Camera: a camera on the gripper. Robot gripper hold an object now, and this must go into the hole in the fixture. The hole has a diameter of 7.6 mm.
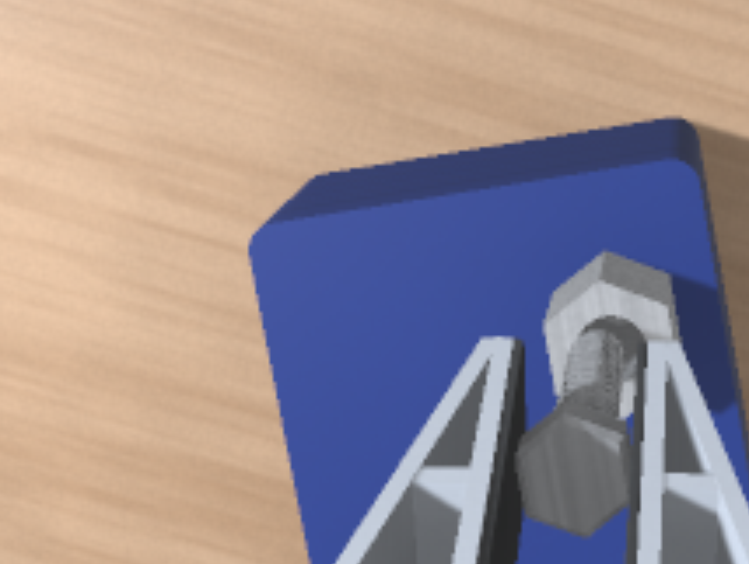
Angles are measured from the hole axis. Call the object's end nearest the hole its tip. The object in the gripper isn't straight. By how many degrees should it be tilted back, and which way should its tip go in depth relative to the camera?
2°, tip toward the camera
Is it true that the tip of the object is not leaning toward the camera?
Yes
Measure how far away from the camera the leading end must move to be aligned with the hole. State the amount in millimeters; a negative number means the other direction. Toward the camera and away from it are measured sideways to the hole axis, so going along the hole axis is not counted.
0.5
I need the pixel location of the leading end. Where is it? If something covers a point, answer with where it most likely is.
(597, 357)
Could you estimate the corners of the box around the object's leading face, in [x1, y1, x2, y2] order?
[569, 329, 625, 384]
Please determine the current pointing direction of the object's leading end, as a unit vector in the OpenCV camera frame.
[0.01, -0.07, 1.00]
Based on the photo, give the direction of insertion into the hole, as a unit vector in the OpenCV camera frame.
[0.02, -0.10, 0.99]
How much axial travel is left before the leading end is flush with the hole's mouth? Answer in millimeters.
4.4 mm
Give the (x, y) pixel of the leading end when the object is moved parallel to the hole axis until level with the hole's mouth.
(599, 343)
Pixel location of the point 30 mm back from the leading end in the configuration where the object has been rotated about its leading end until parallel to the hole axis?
(576, 473)
